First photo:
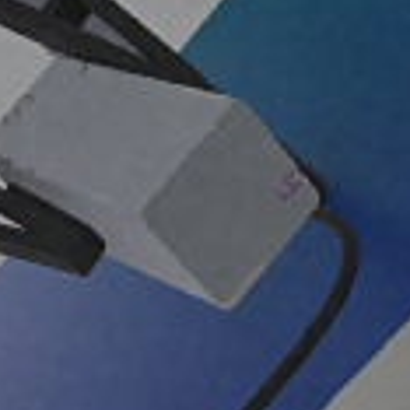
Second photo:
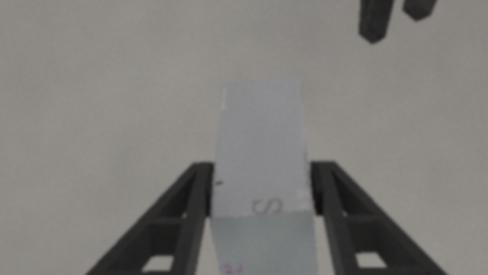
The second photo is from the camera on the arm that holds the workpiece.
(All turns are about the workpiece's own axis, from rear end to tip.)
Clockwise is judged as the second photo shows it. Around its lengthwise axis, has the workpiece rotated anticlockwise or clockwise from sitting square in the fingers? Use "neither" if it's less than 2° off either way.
anticlockwise

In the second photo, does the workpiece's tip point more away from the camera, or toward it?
away
